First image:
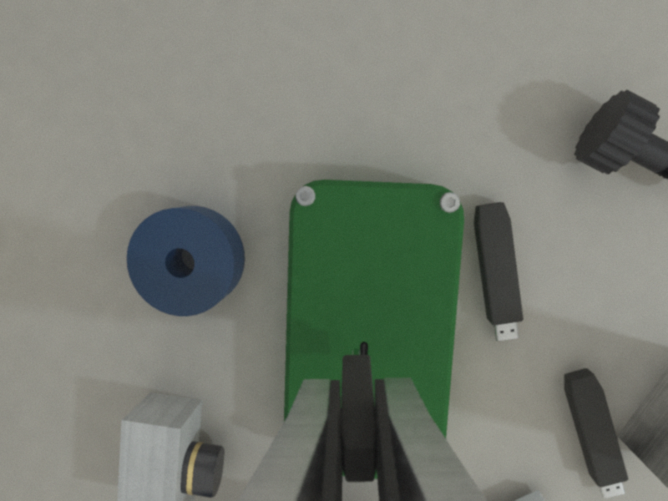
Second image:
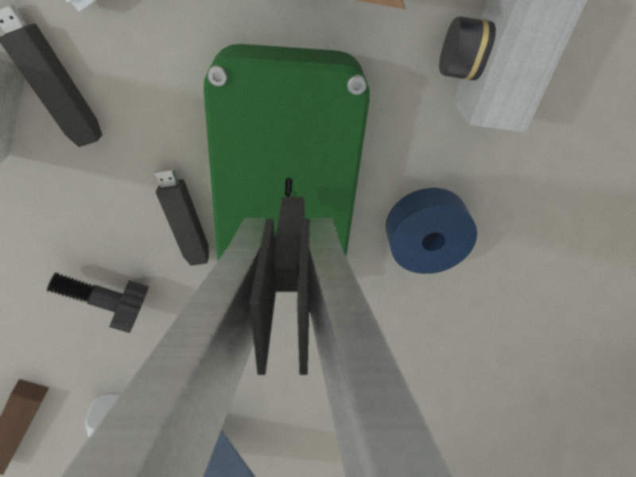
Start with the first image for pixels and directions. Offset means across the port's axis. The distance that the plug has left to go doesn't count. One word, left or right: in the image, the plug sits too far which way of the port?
left
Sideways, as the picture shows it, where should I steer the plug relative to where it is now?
Further right
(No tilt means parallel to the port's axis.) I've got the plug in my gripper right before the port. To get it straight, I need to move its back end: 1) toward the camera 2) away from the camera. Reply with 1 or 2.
1
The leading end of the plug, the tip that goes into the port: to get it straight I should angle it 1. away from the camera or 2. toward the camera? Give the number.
1
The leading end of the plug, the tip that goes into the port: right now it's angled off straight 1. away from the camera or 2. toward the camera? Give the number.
2
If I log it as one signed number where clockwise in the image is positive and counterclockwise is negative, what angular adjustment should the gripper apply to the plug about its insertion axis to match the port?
4°
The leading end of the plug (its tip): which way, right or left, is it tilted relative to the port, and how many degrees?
Left, 2°
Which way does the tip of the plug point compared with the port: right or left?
Left
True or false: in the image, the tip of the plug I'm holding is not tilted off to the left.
False
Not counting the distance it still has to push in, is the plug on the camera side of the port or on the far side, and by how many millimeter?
On the camera side, 1 mm.
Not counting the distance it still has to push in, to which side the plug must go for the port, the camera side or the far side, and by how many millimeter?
To the far side, 1 mm.
